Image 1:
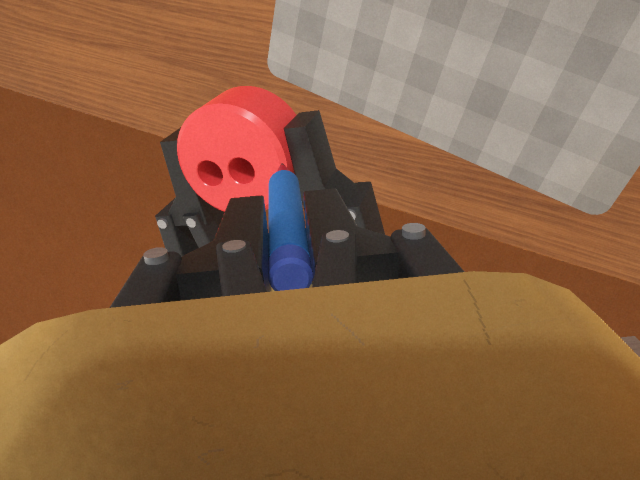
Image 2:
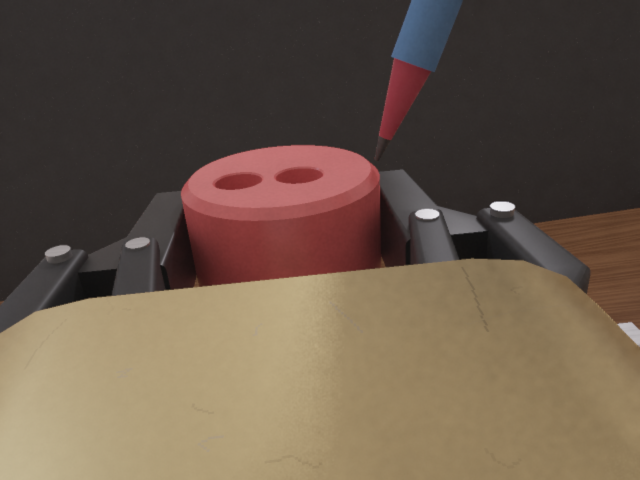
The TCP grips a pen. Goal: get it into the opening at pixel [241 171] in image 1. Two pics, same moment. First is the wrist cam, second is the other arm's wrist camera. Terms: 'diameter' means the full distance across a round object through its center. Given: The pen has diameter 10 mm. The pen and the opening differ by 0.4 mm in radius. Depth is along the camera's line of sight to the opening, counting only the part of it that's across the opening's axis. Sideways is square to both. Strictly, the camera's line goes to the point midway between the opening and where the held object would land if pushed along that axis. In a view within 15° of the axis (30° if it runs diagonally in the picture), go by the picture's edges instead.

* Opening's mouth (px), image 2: (299, 174)
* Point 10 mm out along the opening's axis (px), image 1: (229, 182)
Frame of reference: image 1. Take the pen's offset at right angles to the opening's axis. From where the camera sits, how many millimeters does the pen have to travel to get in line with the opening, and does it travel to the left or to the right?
9 mm, to the left
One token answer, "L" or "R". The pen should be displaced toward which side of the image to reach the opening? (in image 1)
L
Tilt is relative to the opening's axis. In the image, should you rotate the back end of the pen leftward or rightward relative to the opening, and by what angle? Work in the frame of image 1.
Leftward, 11°
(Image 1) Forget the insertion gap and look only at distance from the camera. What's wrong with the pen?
Too close to the camera.
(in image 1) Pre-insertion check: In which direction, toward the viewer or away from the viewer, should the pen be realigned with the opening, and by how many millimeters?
Away from the viewer, 16 mm
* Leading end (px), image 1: (282, 164)
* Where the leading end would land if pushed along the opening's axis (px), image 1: (283, 163)
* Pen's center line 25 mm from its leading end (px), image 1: (284, 187)
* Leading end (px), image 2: (376, 160)
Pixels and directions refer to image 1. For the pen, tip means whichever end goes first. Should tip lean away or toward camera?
toward
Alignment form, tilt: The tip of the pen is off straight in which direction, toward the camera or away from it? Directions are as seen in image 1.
The tip is off straight by 20° away from the camera.
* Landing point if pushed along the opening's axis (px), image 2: (376, 164)
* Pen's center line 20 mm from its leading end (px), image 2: (408, 75)
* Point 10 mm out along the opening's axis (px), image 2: (295, 131)
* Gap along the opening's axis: 1 mm
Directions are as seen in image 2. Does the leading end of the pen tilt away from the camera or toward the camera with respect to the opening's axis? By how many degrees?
5° toward
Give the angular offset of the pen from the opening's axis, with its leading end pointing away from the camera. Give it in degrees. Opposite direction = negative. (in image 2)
-5
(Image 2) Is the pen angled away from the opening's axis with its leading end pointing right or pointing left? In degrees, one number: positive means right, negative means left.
-22
